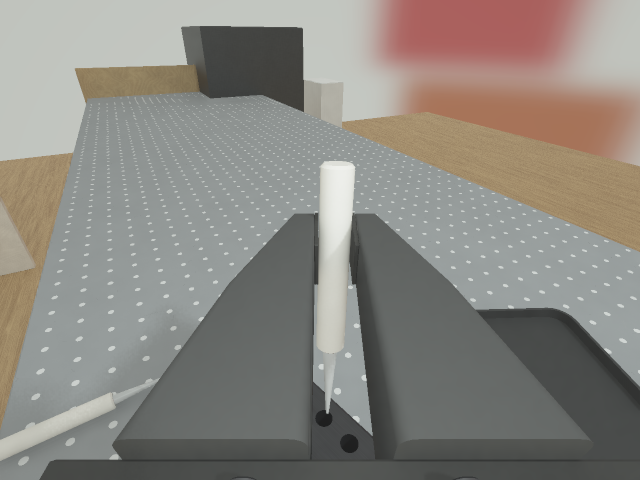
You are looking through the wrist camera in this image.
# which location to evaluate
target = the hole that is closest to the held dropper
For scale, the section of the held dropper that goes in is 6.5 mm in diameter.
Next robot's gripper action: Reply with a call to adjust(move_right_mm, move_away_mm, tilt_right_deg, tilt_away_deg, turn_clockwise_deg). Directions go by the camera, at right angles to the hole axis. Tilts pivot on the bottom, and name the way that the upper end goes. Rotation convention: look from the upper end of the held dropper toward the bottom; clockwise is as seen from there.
adjust(-1.5, 1.5, -1, -9, 0)
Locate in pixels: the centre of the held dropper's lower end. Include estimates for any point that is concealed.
(327, 412)
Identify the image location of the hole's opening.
(323, 418)
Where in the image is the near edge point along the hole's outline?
(323, 426)
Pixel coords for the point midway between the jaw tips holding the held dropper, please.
(334, 231)
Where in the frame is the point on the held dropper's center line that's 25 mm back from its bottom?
(329, 370)
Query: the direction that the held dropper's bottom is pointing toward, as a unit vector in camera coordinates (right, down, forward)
[-0.02, 0.92, 0.39]
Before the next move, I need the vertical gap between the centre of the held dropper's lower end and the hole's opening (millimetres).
7
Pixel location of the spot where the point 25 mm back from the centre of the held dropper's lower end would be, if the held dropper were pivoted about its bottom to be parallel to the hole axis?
(328, 377)
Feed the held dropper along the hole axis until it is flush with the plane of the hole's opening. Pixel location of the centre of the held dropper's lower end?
(326, 421)
